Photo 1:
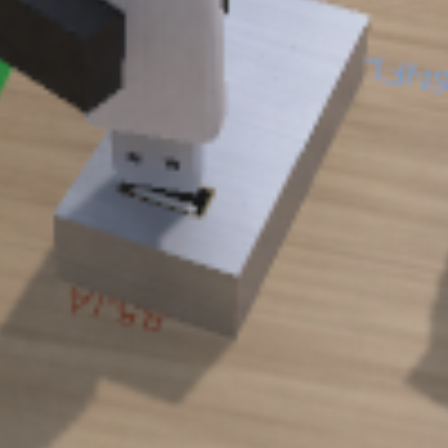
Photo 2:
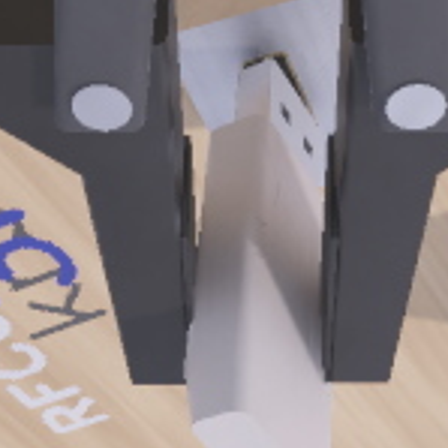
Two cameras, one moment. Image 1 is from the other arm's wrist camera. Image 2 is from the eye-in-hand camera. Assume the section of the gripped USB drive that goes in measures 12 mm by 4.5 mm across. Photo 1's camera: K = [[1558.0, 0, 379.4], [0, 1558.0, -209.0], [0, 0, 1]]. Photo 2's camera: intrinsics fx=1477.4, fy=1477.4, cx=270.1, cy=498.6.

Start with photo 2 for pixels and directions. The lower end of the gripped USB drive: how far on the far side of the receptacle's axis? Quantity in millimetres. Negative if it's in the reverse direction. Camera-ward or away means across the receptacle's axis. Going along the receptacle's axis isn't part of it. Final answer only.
-1.4
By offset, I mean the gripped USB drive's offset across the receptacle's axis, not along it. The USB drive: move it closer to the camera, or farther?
Farther
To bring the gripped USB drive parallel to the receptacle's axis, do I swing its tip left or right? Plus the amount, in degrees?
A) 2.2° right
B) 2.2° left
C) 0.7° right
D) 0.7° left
B
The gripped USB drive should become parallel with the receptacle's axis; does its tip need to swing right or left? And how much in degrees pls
Left, 2.2°
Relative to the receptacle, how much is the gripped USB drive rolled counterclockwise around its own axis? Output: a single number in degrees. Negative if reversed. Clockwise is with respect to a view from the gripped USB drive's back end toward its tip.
8.9
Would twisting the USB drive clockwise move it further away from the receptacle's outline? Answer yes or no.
No
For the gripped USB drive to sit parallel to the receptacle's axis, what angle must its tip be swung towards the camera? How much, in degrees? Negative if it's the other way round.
1.3
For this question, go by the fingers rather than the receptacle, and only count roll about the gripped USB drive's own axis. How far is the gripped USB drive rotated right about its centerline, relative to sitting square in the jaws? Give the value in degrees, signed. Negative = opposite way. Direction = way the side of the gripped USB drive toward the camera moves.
-28.5
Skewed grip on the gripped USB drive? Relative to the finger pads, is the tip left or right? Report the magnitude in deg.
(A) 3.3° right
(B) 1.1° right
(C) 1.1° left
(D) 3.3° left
A
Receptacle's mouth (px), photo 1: (166, 190)
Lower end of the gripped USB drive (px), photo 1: (159, 176)
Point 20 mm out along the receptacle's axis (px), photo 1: (166, 89)
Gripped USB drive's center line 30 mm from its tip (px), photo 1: (148, 20)
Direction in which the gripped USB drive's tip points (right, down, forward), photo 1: [-0.04, 0.81, 0.58]
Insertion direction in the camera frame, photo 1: [-0.08, 0.82, 0.57]
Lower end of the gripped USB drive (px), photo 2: (281, 101)
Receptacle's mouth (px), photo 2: (281, 99)
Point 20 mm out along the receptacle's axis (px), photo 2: (279, 230)
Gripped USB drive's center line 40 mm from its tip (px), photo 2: (261, 382)
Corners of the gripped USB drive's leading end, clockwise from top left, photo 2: (237, 70), (273, 56), (322, 132), (288, 144)
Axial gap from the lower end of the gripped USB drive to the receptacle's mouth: 2.0 mm
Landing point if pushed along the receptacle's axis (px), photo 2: (281, 89)
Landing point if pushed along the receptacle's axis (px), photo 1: (159, 185)
